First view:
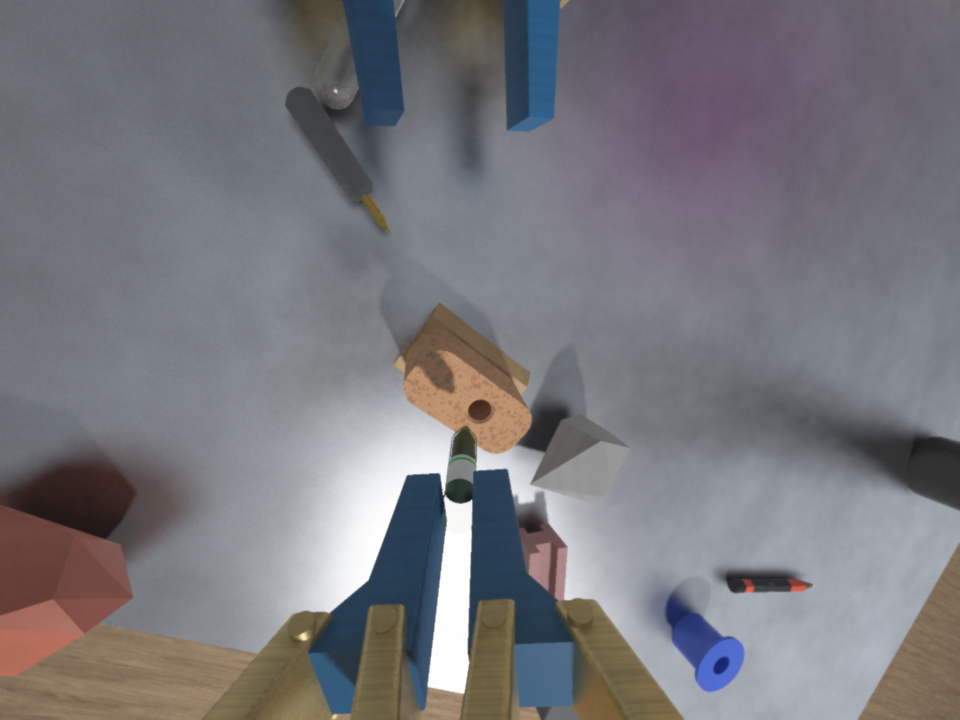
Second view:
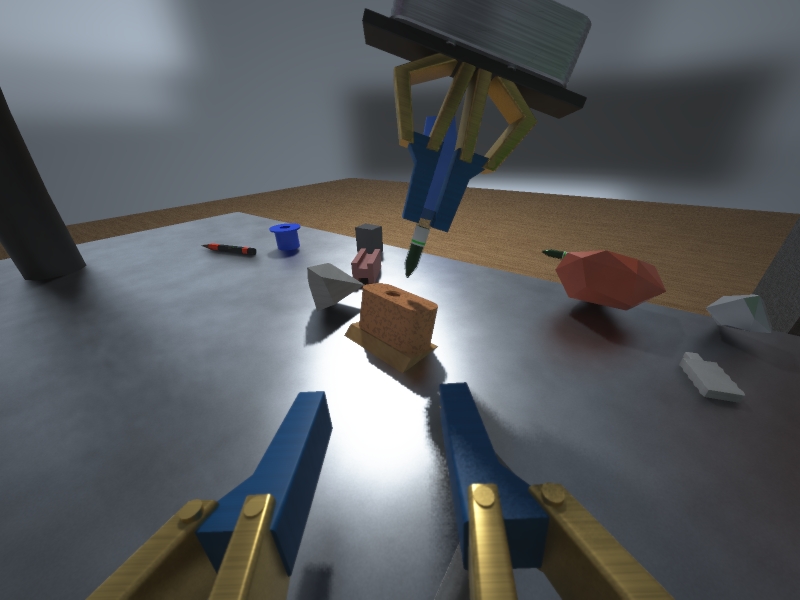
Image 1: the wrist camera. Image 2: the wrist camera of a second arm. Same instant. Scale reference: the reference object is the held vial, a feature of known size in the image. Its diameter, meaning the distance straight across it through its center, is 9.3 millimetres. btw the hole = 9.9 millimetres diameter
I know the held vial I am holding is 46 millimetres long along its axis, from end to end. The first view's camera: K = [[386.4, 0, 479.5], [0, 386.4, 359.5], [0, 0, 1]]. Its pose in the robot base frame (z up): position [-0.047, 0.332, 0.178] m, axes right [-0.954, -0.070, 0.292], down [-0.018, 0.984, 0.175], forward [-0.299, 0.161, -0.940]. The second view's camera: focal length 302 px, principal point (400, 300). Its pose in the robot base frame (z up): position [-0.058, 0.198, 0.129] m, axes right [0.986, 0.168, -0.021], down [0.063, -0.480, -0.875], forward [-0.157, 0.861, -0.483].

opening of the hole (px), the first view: (480, 411)
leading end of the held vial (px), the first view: (465, 428)
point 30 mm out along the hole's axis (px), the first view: (493, 453)
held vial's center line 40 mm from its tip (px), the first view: (459, 505)
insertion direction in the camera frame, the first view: [-0.15, -0.36, 0.92]
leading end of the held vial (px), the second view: (407, 277)
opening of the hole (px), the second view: (393, 293)
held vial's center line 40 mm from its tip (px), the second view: (425, 218)
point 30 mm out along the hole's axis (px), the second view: (399, 250)
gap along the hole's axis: 12.9 mm
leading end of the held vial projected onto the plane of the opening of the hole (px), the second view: (404, 295)
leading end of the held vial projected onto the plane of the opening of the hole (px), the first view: (461, 411)
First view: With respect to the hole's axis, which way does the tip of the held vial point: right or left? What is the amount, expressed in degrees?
right, 9°
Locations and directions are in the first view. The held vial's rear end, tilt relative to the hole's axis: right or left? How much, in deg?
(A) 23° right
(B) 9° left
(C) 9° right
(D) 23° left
B
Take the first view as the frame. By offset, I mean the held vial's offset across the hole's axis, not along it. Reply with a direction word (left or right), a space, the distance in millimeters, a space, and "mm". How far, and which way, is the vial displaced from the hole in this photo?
left 7.3 mm
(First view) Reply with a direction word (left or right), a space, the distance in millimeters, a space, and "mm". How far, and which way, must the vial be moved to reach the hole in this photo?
right 7.3 mm
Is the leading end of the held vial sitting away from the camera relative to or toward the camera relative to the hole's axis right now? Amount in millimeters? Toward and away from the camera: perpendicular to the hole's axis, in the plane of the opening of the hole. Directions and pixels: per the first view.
toward, 2.1 mm
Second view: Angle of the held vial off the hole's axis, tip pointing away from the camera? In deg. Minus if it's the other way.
-1
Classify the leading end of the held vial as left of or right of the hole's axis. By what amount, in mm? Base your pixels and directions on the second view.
right, 7.6 mm
